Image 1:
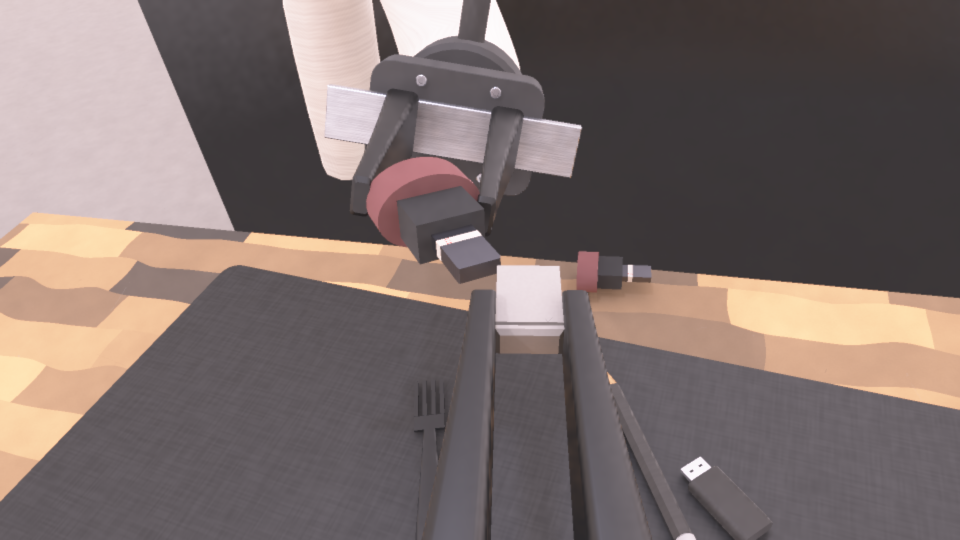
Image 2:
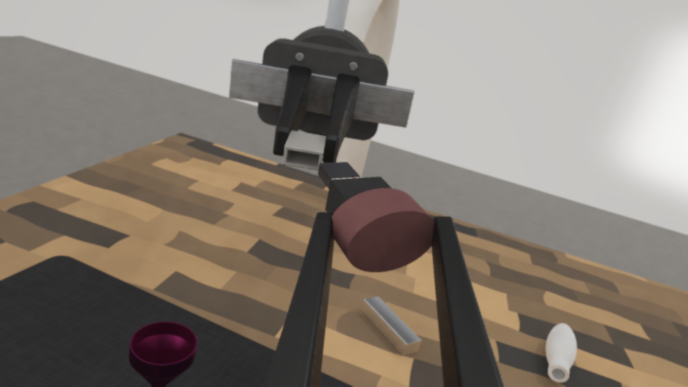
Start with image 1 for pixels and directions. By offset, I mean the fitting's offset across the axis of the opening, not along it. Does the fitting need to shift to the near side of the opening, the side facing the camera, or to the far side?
near
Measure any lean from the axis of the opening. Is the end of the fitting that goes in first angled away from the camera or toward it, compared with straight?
toward
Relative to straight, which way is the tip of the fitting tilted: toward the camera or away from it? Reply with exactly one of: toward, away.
toward
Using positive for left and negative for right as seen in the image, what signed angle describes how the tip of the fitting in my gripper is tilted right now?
-27°
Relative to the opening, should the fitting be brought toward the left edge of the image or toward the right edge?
It should be brought toward the right edge.
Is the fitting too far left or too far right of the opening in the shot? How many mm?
Left, 12 mm
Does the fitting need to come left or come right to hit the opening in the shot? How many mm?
Right, 12 mm
